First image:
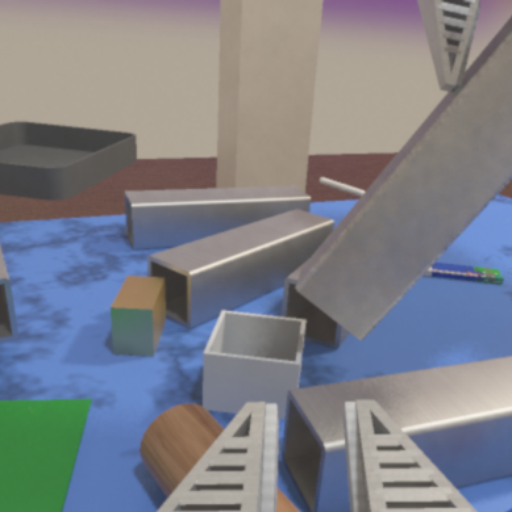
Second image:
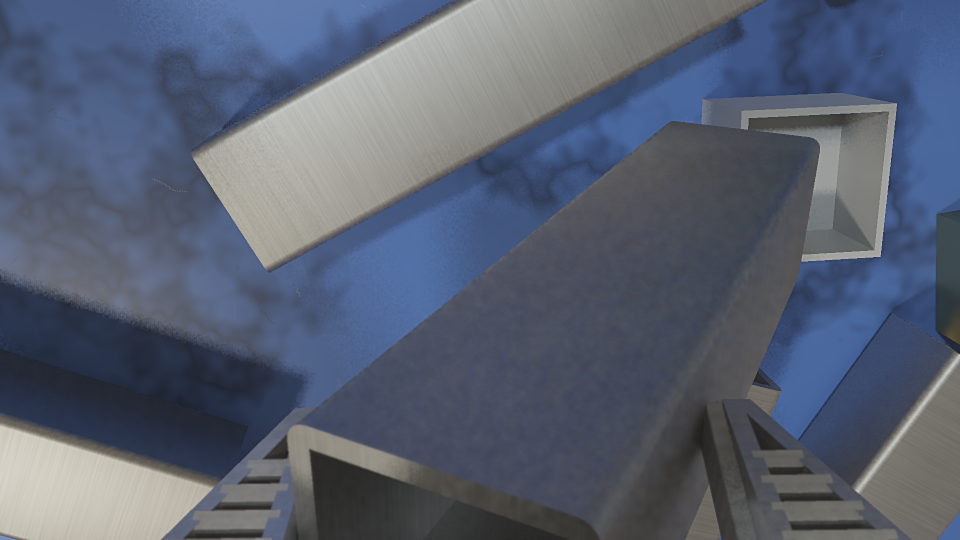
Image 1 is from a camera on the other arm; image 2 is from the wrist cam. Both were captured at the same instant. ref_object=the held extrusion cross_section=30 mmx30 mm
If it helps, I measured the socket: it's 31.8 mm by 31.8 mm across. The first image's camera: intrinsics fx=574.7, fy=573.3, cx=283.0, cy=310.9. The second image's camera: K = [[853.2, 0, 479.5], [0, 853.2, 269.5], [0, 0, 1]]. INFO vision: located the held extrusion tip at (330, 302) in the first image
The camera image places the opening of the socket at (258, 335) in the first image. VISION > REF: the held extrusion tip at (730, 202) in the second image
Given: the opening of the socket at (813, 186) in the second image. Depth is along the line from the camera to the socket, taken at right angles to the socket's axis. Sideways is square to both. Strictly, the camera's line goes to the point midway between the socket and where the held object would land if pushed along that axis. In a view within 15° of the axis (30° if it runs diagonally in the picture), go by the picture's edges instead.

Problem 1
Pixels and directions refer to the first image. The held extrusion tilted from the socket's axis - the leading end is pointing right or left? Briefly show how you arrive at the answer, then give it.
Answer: Leading end at (330, 302)
50 mm back along its center line: (424, 195)
If it were straight, that would be at (347, 166)
The difference has a component of 82.2 px right
At about 3.01 px/mm, that's 82.2 / 3.01 = 27.3 mm
Its back end leans asin(27.3 / 50) = 33° that way, so its leading end points left
So: left

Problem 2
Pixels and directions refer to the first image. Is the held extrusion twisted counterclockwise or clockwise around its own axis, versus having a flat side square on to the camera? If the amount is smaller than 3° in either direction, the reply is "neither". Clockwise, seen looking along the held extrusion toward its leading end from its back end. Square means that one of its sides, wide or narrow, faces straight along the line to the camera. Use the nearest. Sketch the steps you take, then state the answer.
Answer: Across its leading end, its midline runs from (298, 277) to (361, 327)
Square to the camera, that would run from (299, 275) to (361, 329)
So it's rolled about 10° counterclockwise
So: counterclockwise

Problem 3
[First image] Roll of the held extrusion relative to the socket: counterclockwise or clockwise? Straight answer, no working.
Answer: clockwise

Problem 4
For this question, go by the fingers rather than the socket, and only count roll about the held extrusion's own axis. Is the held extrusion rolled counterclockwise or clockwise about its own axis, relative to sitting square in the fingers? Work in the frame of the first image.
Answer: clockwise

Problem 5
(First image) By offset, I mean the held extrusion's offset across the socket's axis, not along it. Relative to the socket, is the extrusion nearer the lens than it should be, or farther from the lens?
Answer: Nearer

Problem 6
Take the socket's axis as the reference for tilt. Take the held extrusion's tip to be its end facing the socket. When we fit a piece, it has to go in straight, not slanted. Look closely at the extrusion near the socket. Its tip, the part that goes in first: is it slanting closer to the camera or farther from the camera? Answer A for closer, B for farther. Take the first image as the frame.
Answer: A
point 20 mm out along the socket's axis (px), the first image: (261, 288)
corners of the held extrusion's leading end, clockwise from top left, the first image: (301, 267), (361, 314), (362, 342), (294, 289)
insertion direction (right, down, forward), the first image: [-0.07, 0.89, 0.45]
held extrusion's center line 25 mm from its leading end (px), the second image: (698, 245)
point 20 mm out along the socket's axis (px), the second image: (859, 205)
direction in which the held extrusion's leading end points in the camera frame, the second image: [0.46, -0.37, 0.81]
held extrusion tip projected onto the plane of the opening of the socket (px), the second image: (700, 184)
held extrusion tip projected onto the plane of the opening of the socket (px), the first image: (325, 345)

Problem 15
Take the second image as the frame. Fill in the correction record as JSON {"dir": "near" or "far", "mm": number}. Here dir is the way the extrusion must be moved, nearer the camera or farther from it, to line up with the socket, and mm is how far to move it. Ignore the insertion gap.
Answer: {"dir": "far", "mm": 24.0}

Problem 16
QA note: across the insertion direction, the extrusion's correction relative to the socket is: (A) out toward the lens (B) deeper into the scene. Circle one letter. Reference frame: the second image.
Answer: B

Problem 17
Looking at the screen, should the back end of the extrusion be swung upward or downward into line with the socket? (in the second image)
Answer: upward
